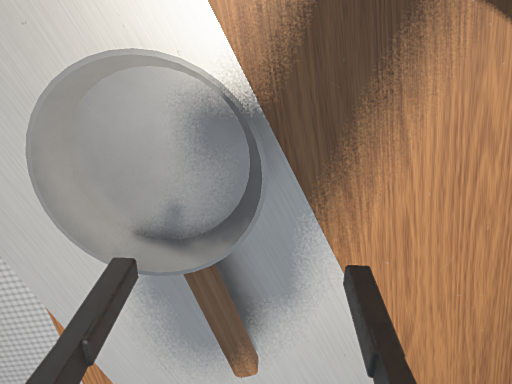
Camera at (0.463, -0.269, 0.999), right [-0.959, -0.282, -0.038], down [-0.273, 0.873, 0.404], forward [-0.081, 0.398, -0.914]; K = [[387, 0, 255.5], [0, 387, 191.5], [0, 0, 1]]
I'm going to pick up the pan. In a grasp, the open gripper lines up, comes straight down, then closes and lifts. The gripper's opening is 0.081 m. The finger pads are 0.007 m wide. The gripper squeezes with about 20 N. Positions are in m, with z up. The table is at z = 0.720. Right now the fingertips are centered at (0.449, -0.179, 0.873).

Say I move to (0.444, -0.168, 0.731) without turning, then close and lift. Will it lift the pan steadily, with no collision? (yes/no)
no
